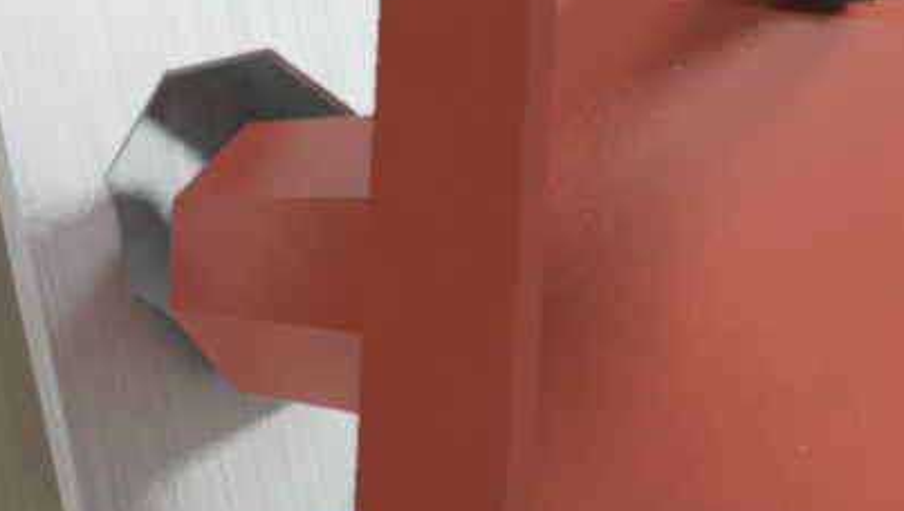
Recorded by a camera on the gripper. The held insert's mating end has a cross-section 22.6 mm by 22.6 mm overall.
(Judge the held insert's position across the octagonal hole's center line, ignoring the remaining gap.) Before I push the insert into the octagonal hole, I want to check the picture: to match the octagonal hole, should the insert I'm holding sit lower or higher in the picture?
higher
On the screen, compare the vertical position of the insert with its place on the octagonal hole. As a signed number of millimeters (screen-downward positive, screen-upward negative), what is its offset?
+4.8 mm
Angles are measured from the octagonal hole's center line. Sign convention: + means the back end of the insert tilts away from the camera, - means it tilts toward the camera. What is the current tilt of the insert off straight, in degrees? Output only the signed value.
-2
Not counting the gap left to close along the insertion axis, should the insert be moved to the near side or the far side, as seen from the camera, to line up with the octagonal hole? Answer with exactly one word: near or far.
near
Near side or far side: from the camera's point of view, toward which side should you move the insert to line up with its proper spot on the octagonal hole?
Near side
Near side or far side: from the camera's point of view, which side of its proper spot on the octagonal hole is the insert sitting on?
Far side
